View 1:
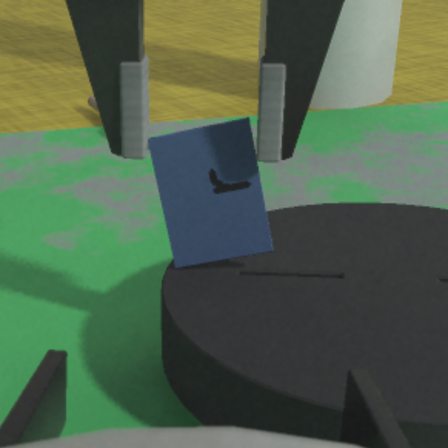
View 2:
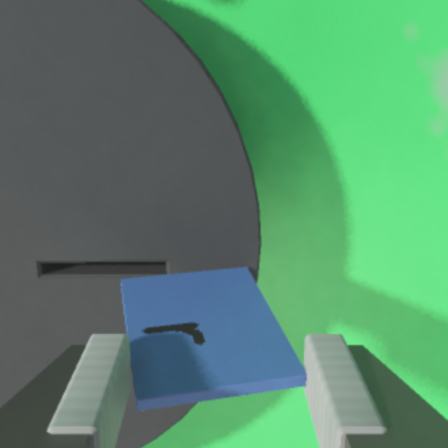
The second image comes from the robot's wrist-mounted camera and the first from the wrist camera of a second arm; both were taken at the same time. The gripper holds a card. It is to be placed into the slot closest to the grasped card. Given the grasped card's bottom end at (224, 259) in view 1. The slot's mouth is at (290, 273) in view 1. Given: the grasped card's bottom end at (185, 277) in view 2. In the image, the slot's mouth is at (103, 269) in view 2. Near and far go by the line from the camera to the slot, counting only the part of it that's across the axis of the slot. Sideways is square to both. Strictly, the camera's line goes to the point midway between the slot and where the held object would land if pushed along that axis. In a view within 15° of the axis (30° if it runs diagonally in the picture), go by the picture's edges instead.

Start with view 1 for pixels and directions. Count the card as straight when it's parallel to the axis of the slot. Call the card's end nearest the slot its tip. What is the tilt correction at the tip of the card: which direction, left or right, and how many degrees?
Left, 13°

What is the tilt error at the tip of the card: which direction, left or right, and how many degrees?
Right, 13°

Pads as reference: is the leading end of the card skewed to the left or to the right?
Right

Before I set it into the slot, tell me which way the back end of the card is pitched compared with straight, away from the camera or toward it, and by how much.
Away from the camera by 9°

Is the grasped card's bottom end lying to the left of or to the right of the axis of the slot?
Left
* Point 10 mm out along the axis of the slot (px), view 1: (292, 234)
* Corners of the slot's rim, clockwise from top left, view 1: (239, 269), (340, 272), (341, 277), (239, 273)
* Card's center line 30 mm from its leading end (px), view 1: (199, 136)
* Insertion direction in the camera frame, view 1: [0.02, 0.87, 0.48]
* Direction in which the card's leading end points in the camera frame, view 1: [0.22, 0.92, 0.31]
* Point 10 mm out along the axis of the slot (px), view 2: (91, 289)
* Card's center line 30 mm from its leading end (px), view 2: (221, 383)
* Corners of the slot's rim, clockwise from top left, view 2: (39, 263), (166, 263), (166, 275), (40, 275)
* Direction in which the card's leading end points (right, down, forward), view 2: [-0.22, -0.40, 0.89]
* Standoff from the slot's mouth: 3 mm
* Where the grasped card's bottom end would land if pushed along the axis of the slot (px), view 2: (186, 271)
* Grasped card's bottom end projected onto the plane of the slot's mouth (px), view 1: (223, 269)
